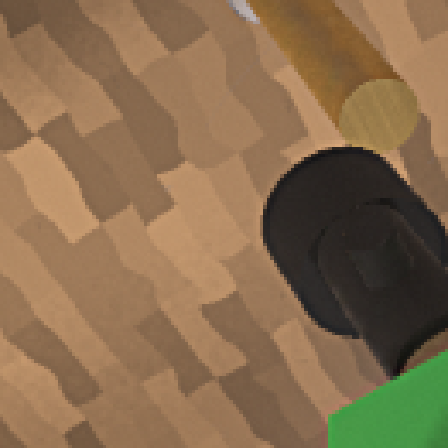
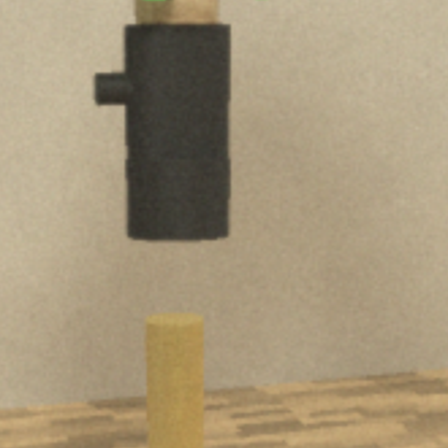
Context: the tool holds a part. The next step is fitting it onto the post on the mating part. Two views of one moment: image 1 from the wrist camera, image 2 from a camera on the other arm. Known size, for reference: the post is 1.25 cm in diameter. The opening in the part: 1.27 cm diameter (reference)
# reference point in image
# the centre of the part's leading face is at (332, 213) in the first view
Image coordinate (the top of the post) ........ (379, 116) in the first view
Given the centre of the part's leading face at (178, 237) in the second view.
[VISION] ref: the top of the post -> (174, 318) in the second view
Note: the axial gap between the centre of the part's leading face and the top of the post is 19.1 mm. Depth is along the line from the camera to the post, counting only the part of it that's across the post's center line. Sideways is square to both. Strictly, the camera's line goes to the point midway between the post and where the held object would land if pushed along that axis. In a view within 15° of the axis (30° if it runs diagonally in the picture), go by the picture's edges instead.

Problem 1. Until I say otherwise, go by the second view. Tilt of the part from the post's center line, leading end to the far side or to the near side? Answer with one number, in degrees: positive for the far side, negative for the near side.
-4
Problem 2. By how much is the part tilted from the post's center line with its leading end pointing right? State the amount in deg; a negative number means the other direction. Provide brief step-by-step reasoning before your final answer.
Leading end at (178, 237)
30 mm back along its center line: (177, 70)
If it were straight, that would be at (176, 70)
The difference has a component of 1.0 px right
At about 5.37 px/mm, that's 1.0 / 5.37 = 0.2 mm
Its back end leans asin(0.2 / 30) = 0° that way
Final answer: 0
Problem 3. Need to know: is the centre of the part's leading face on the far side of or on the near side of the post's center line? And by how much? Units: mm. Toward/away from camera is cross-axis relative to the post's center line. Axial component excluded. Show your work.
The second view: leading end at (178, 237), post at (174, 318)
The first view: leading end at (332, 213), post at (379, 116)
Let g be the gap along the axis, d the offset away from the second view's camera, and s the offset to the right in the second view
s ≈ 1.0 mm
In the second view it looks 15.7 mm out along the axis: 0.98 g + 0.22 d = 15.7
In the first view it looks -12.8 mm across the axis (right is positive): 0.91 d - 0.41 s = -12.8
Solving: g = 19.1 mm, d = -13.6 mm
Final answer: 13.6 mm to the near side
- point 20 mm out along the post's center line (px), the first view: (429, 181)
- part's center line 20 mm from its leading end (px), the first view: (393, 293)
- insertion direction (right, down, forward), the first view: [-0.23, -0.65, 0.72]
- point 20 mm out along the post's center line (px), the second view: (173, 221)
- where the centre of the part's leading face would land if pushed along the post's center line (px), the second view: (179, 333)
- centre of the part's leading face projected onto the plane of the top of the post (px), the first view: (293, 148)
